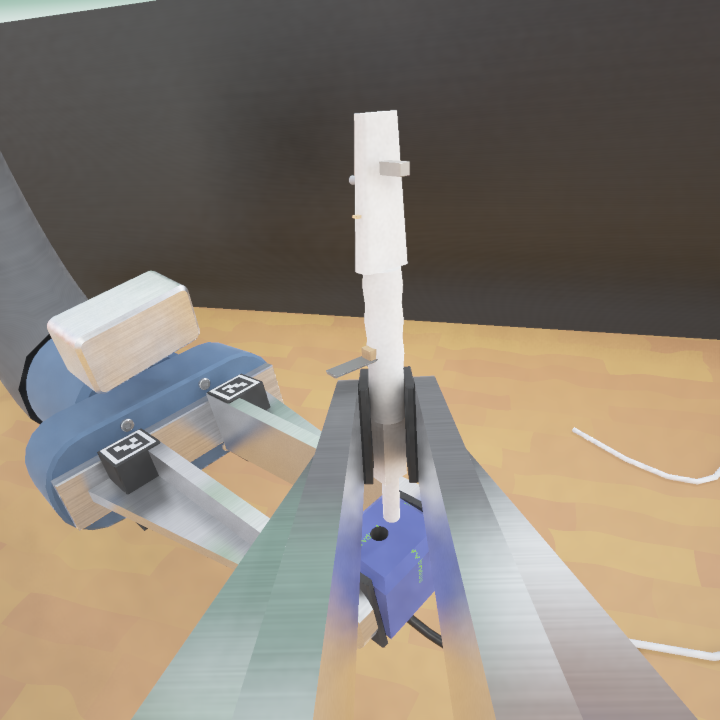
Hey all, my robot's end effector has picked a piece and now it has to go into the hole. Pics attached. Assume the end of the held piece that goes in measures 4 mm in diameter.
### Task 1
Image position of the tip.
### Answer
(391, 516)

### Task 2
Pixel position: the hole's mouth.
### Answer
(379, 533)

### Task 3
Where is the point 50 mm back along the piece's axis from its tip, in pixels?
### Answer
(384, 326)

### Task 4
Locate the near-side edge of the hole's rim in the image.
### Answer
(380, 541)

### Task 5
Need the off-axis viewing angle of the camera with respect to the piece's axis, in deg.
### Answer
47 deg

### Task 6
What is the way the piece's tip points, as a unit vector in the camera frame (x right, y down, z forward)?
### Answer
[0.06, 0.90, 0.43]

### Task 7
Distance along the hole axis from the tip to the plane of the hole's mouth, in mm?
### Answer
4 mm

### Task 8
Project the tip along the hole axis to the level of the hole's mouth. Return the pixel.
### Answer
(392, 529)

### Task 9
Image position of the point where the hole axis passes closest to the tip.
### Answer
(377, 521)

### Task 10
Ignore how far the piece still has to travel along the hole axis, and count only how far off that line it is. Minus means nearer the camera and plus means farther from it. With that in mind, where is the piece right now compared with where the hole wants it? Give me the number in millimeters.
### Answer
+1 mm

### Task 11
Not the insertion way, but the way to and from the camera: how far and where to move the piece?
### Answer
1 mm closer to the camera

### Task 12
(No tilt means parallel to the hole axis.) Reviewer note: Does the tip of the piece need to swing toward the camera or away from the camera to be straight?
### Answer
The tip needs to swing 5° away from the camera.

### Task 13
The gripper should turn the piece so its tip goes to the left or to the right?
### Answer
So the tip goes to the right.

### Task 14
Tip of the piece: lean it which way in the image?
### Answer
Right
